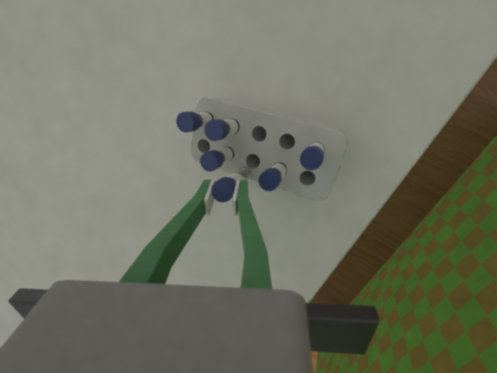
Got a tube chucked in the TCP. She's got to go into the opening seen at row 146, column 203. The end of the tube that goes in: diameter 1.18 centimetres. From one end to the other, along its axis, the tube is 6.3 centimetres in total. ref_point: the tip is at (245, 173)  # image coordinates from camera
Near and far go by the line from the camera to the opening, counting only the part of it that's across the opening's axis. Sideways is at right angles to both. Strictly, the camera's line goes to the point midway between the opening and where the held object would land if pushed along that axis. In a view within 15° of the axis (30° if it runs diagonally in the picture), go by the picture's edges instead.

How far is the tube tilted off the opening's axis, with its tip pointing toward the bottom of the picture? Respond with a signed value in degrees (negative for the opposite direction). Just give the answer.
1
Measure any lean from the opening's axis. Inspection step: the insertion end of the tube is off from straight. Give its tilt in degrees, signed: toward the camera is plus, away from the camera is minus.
-8°
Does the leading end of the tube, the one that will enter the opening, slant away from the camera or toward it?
away
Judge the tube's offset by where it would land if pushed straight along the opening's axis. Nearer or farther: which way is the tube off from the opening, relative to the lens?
Nearer
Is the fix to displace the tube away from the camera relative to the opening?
Yes
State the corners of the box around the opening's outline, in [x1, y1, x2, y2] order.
[197, 138, 210, 153]
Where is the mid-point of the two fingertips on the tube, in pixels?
(226, 187)
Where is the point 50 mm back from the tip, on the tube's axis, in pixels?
(227, 186)
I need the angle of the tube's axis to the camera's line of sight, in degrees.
17 deg
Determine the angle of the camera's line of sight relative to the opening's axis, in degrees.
31 deg
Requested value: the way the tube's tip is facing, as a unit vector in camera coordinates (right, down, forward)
[0.22, -0.23, 0.95]
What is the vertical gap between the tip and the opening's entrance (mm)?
0.9 mm
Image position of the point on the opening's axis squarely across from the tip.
(203, 146)
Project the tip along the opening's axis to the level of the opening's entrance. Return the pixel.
(245, 173)
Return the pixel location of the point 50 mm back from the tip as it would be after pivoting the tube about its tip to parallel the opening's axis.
(220, 192)
